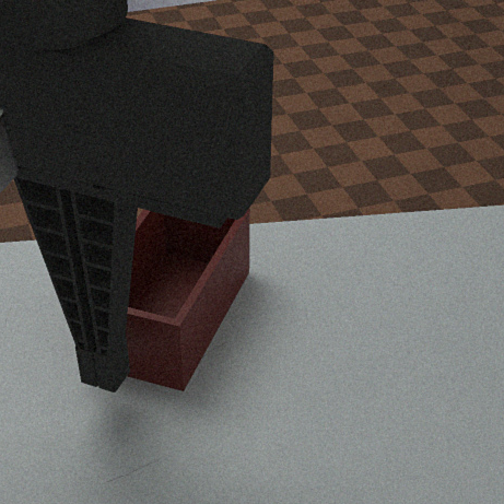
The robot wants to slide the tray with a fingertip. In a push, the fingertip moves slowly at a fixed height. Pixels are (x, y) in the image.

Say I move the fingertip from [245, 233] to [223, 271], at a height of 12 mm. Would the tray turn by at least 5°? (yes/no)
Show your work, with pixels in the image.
In the image, it goes mostly down.
The center of mass is at [170, 290]. Projected to the push's height, it's at [171, 298].
The push's line passes right of the center of mass.
Pushing down, right of the center of mass, turns it clockwise.
Answer: yes
